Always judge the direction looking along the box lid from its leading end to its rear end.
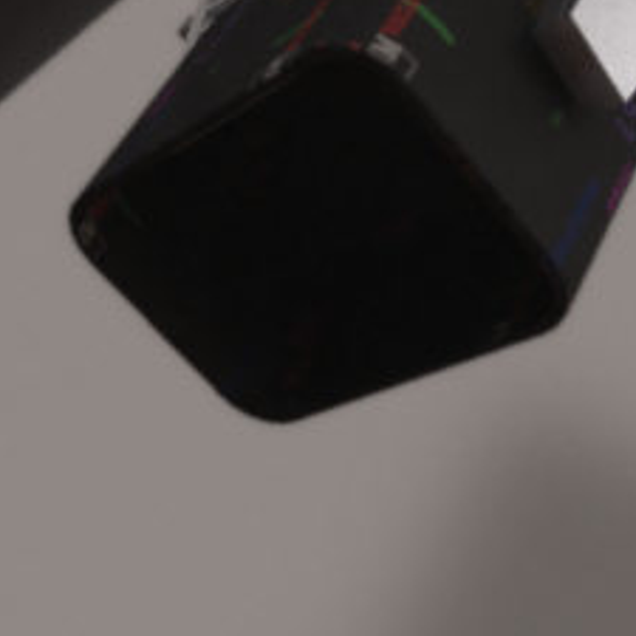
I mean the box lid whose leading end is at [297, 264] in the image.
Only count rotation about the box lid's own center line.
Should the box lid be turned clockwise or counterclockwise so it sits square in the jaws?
Clockwise
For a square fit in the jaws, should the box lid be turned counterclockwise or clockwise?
Clockwise
